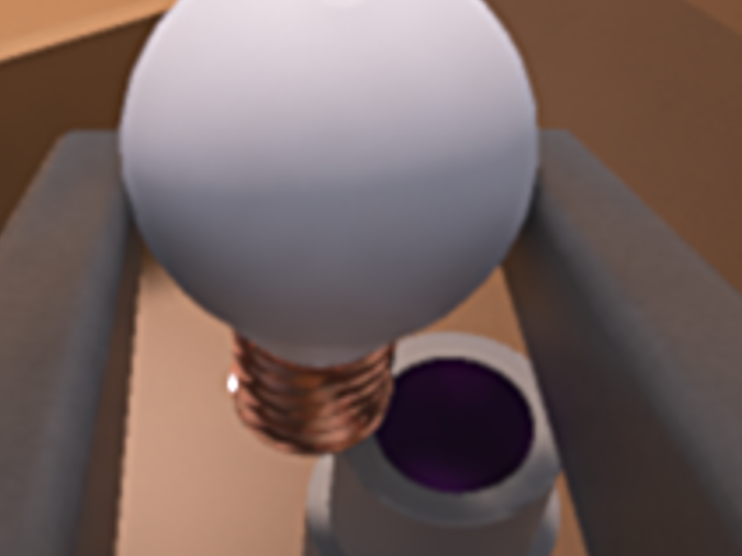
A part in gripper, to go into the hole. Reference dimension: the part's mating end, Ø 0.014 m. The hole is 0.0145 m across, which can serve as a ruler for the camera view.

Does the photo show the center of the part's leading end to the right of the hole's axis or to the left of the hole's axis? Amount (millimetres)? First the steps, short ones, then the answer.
Bottom at (310, 394), hole at (454, 423)
Gap along the axis ≈ 1.2 mm
Pushed straight in, it lands at (309, 401)
Its miss has a component of 146.7 px left
Scale that way ≈ 11.4 px/mm
Offset = 146.7 / 11.4 = 12.9 mm
Answer: left, 12.9 mm

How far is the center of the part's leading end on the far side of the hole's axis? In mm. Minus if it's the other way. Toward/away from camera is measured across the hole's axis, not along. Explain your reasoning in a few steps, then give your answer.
Bottom at (310, 394), hole at (454, 423)
Gap along the axis ≈ 1.2 mm
Pushed straight in, it lands at (309, 401)
Its miss has a component of 0.5 px to the far side
Scale that way ≈ 9.48 px/mm
Offset = 0.5 / 9.48 = 0.1 mm
Answer: 0.1

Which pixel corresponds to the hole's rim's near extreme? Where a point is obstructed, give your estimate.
(445, 493)

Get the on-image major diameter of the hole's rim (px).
164 px

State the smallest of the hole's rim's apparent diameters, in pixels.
136 px

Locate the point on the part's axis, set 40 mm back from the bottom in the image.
(335, 56)

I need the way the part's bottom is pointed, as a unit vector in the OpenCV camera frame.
[0.00, 0.76, 0.65]

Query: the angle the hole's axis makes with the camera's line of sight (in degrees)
33°

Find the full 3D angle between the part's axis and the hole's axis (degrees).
1°
